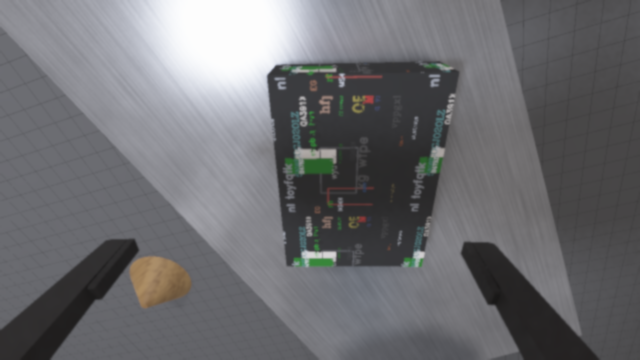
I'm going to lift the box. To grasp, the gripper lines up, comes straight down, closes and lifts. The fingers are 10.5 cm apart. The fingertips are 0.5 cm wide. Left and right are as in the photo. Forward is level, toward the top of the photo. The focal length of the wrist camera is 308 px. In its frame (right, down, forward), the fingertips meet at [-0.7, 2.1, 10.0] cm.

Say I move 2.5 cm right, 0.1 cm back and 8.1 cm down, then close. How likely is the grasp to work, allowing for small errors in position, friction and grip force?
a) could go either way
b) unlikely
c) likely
c
